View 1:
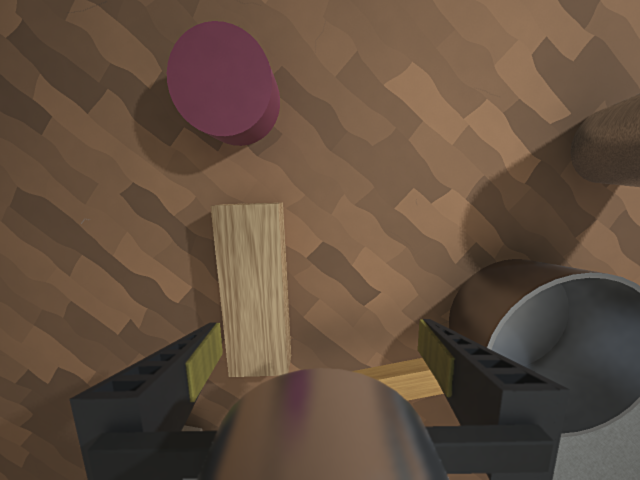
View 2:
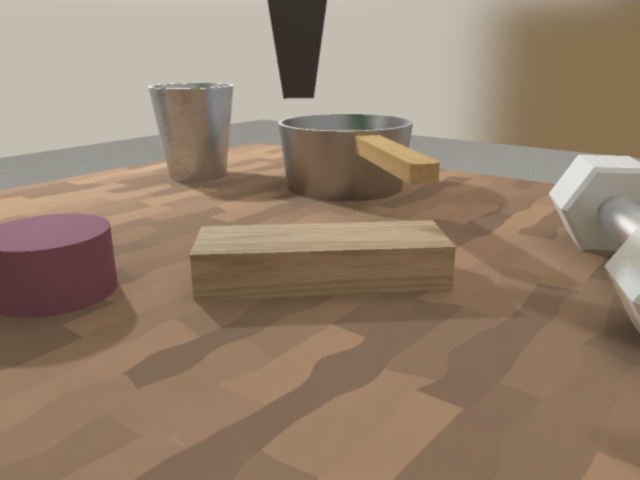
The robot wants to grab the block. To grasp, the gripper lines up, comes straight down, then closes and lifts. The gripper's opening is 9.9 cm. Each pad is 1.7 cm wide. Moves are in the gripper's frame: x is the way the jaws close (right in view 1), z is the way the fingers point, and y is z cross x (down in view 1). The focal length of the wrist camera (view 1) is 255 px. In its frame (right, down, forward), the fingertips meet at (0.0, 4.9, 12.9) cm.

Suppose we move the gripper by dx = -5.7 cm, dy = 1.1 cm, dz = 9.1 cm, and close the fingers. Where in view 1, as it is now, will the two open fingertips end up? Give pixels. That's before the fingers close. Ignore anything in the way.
(195, 291) and (311, 289)

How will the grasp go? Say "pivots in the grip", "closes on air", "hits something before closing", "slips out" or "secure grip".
secure grip

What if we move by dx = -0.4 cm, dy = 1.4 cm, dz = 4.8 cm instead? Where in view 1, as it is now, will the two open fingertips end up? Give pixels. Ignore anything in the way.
(243, 317) and (385, 314)

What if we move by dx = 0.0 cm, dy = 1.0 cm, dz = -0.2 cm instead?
(222, 357) and (418, 354)

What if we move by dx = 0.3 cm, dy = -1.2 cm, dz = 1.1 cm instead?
(232, 307) and (416, 303)

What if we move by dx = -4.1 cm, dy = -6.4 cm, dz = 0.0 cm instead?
(119, 211) and (337, 207)

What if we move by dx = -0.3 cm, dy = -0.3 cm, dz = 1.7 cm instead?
(227, 316) and (402, 313)

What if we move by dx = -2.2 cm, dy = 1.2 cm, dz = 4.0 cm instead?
(212, 321) and (361, 318)

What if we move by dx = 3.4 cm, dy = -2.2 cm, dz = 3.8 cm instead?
(295, 272) and (451, 269)

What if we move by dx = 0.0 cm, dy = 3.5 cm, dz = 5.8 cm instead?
(254, 337) and (385, 335)
